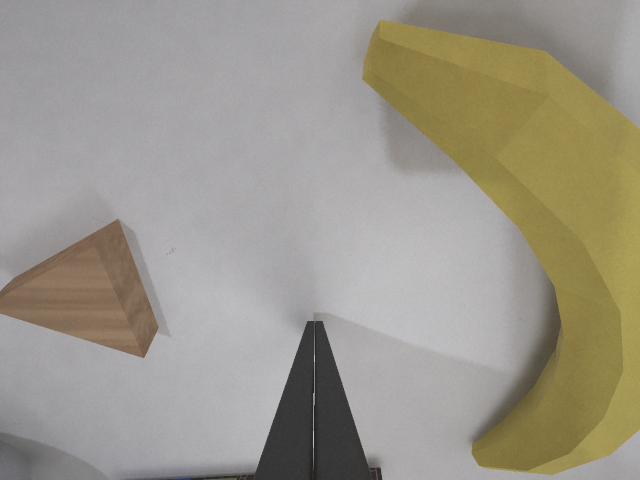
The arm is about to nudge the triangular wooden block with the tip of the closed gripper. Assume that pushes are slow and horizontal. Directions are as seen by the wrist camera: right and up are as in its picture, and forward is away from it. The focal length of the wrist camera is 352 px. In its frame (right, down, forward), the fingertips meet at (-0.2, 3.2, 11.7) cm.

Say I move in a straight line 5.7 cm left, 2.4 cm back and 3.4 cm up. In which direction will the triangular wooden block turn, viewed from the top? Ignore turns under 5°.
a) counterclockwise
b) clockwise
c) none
a

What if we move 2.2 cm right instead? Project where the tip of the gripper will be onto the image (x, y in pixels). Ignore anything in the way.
(379, 335)
